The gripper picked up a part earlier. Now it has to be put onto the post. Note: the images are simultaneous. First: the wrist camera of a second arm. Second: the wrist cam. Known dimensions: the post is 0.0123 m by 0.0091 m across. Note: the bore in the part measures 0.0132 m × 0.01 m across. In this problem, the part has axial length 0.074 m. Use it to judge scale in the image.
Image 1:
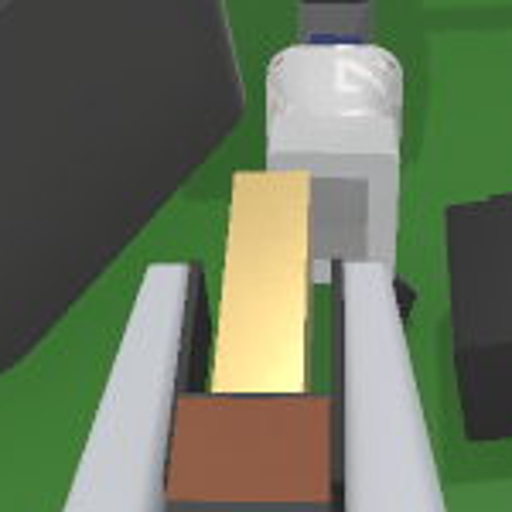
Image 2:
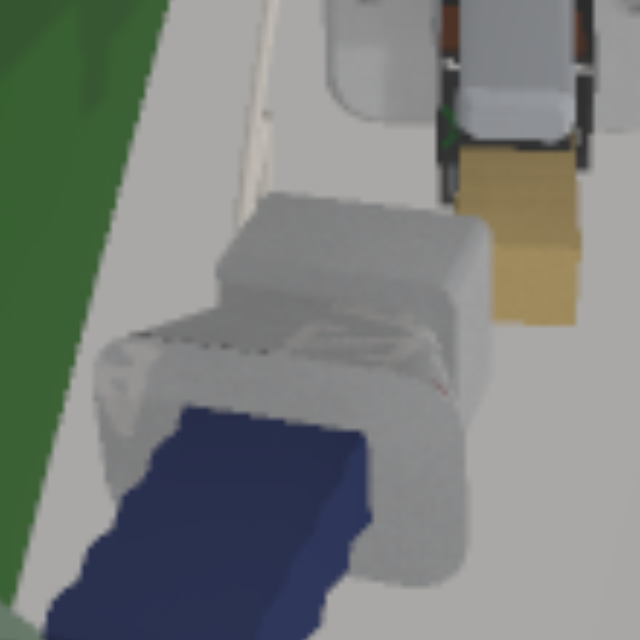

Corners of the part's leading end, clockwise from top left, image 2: (262, 188), (491, 216), (492, 386), (275, 354)
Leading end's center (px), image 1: (331, 220)
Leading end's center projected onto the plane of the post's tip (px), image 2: (385, 223)
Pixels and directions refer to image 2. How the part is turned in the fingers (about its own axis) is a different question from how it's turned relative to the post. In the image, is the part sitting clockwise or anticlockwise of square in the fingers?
anticlockwise
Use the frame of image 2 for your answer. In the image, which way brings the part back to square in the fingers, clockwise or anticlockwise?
clockwise
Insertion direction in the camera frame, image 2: [0.12, -0.52, 0.85]
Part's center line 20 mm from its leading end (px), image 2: (307, 412)
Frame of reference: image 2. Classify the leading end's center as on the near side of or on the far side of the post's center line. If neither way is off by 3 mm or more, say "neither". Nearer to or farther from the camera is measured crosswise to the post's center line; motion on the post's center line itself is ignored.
Near side
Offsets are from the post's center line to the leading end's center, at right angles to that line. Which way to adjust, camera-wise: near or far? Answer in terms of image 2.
Far.
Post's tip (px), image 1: (275, 208)
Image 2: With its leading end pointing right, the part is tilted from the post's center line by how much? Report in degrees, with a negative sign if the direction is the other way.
+14
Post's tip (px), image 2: (516, 285)
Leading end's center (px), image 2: (378, 288)
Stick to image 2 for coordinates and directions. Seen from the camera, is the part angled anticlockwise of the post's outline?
Yes
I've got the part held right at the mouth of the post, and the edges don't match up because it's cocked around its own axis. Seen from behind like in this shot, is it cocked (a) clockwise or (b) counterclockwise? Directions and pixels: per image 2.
b
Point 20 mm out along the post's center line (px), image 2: (515, 406)
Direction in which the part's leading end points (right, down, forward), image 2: [0.35, -0.49, 0.79]
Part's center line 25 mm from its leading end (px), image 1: (333, 143)
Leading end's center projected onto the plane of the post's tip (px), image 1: (331, 279)
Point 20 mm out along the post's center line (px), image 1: (281, 111)
